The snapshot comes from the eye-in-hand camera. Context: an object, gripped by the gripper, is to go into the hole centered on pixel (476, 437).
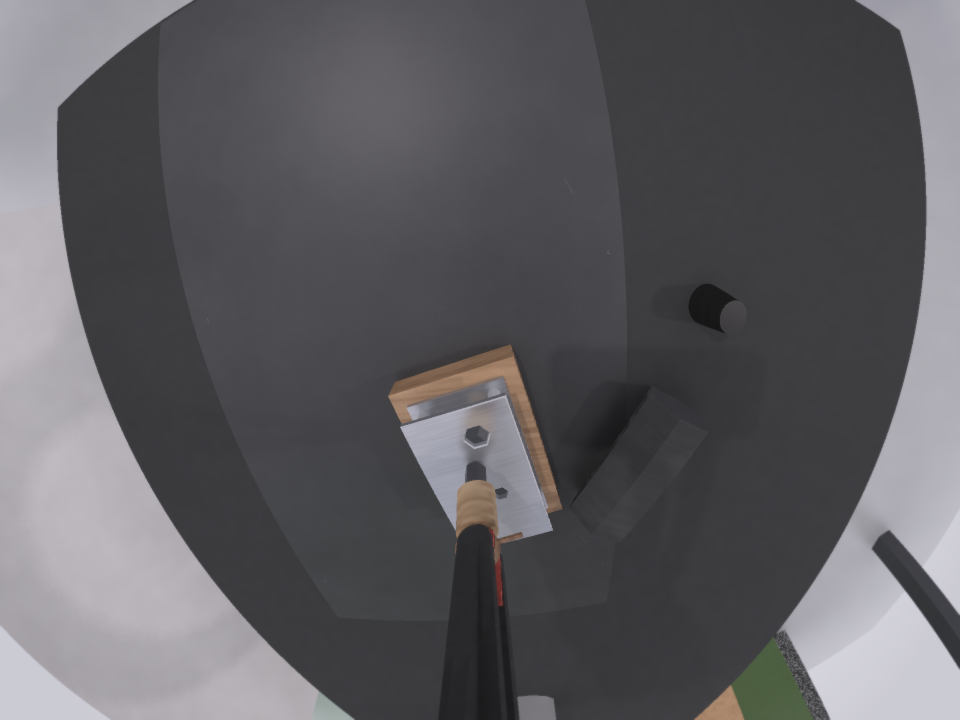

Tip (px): [475, 466]
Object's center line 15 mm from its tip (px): [476, 492]
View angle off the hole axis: 33 degrees
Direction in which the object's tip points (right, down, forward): [-0.03, -0.39, 0.92]
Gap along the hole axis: 1 mm
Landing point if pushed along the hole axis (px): [475, 464]
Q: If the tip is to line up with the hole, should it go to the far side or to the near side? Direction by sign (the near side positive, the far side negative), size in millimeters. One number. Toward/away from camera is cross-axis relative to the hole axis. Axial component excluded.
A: 13
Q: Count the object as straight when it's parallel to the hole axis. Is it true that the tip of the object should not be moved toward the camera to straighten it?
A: Yes
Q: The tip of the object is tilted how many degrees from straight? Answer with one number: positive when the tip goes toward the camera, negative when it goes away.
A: +2°
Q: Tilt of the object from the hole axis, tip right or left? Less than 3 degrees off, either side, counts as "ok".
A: ok
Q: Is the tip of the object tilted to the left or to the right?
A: The tip is tilted to the left.
